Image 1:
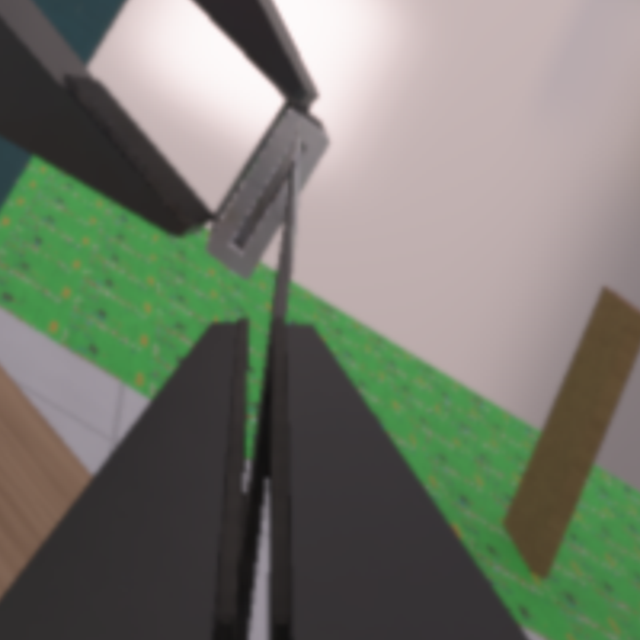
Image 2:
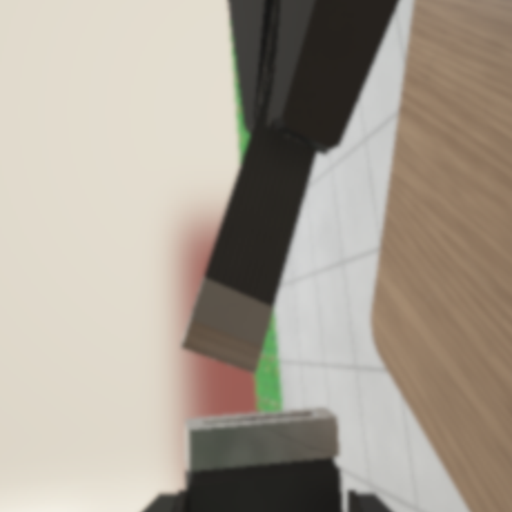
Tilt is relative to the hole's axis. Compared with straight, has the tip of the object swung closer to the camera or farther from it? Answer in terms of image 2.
closer
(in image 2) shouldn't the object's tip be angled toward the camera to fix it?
no
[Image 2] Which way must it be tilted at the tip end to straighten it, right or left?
right
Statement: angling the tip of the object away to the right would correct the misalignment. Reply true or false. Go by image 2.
true
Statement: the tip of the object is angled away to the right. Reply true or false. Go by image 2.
false
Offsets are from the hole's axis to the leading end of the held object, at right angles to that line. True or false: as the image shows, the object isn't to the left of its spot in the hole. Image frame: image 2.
False
